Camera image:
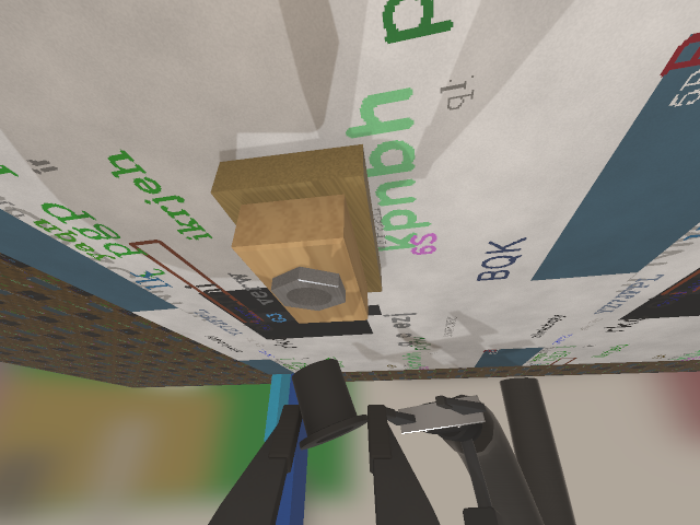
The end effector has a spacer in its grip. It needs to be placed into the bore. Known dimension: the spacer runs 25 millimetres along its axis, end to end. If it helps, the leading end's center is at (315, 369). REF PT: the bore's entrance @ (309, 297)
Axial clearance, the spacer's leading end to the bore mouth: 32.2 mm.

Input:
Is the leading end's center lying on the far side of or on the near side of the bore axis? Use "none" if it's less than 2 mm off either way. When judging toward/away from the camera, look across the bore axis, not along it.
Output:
none
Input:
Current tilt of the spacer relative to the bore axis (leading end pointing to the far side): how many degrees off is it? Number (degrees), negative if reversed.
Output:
6
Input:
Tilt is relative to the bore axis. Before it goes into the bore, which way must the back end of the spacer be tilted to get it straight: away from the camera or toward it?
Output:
The back end must be tilted 6° away from the camera.
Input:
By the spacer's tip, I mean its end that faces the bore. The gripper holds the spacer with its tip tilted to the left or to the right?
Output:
The tip is tilted to the left.
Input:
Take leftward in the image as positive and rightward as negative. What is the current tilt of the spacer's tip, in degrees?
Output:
21°
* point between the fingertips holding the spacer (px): (334, 411)
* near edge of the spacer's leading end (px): (315, 362)
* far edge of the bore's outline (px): (309, 305)
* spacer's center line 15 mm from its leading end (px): (327, 407)
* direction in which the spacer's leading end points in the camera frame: [-0.35, -0.78, 0.51]
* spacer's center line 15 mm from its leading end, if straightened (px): (312, 410)
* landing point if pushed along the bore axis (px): (319, 297)
